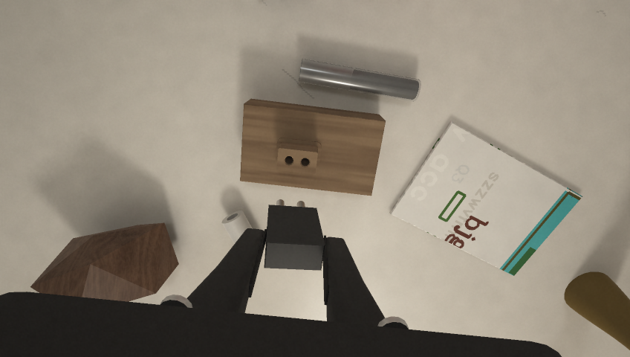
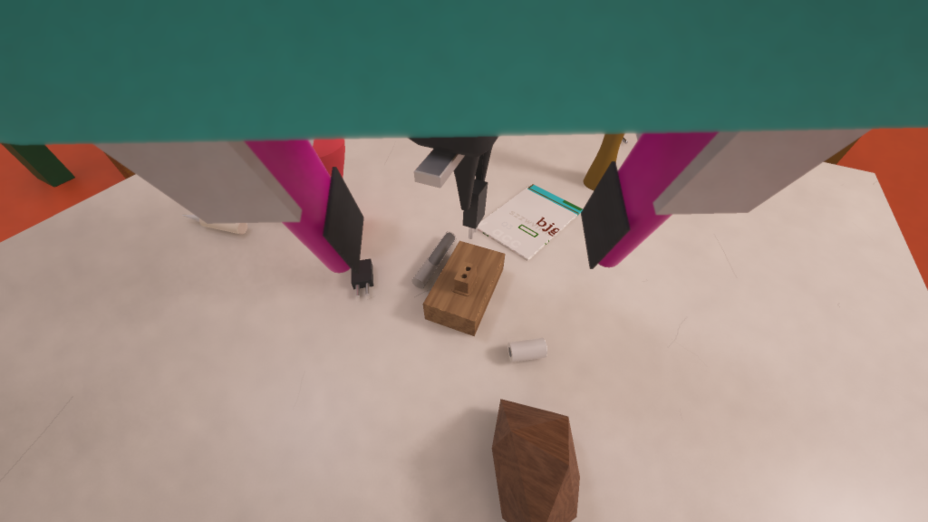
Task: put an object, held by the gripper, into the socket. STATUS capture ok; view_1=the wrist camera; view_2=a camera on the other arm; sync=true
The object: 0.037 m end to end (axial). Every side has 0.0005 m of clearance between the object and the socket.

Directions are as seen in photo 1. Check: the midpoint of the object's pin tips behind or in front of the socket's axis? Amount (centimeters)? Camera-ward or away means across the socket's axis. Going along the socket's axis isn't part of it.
behind, 0.45 cm
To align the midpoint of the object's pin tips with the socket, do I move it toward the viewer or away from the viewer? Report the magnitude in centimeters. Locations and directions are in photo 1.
toward, 0.45 cm
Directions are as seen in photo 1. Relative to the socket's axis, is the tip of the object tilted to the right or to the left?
left
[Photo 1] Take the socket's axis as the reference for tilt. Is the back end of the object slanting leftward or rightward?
It slants rightward.
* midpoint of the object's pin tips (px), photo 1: (290, 203)
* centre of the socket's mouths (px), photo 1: (297, 161)
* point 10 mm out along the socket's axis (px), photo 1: (296, 167)
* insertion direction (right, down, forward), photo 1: [0.00, -0.34, 0.94]
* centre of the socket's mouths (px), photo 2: (465, 272)
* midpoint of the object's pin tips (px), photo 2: (472, 234)
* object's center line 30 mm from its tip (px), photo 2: (475, 196)
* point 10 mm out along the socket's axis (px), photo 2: (465, 263)
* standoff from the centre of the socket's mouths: 4.11 cm
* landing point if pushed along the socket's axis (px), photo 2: (471, 273)
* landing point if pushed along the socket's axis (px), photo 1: (296, 169)
